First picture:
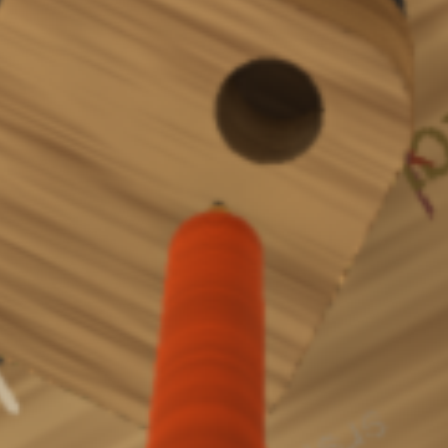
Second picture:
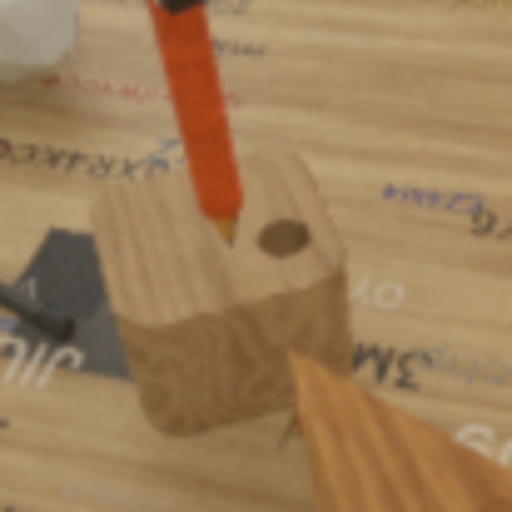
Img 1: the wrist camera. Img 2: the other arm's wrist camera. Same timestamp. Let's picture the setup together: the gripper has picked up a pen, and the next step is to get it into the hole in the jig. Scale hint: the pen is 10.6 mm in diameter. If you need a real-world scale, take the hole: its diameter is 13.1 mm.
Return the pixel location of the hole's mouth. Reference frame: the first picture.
x=268, y=111
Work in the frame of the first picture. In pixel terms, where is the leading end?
x=218, y=205
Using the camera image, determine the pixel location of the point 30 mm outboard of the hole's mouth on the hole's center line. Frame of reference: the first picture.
x=246, y=175
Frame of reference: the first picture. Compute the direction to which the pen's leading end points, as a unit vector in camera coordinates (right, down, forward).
[0.00, -0.27, 0.96]
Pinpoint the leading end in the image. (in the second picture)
x=231, y=245
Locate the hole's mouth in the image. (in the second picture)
x=283, y=238
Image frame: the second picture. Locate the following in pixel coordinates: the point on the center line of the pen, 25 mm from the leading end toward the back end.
x=214, y=174
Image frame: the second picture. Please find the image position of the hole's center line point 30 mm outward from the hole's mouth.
x=270, y=139
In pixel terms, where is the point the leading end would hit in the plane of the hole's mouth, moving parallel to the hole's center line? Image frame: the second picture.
x=231, y=250
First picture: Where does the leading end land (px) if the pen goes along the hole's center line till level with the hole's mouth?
x=219, y=202
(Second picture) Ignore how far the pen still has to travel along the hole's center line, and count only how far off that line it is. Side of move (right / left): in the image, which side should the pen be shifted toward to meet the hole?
Right
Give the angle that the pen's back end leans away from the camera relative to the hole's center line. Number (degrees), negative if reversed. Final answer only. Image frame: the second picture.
-7
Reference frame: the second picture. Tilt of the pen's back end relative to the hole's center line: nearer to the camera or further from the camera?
nearer
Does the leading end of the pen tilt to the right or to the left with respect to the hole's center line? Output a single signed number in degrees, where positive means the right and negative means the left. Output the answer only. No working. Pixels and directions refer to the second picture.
1
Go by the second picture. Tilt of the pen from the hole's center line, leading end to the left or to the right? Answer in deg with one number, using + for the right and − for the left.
1
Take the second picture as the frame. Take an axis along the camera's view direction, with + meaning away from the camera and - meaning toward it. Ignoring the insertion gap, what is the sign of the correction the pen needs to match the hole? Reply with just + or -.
+
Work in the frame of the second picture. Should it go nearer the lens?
No
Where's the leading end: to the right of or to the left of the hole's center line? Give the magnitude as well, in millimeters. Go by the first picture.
6 mm left
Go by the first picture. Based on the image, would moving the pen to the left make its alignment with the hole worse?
Yes
